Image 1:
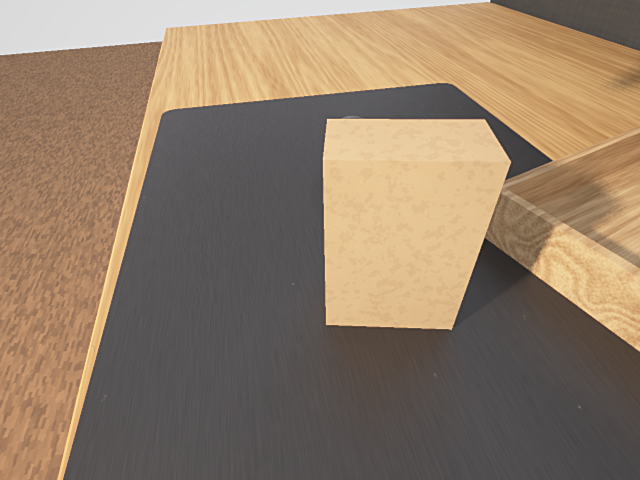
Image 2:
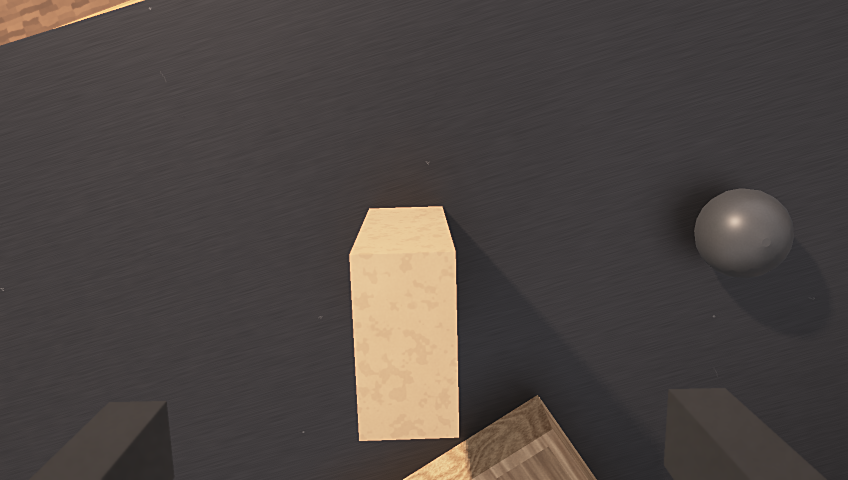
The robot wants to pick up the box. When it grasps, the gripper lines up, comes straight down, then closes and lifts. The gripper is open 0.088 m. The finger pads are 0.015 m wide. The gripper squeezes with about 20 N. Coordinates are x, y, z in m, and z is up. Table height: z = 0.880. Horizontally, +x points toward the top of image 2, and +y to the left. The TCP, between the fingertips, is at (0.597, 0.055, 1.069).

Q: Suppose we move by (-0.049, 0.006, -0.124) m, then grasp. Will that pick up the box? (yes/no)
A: yes
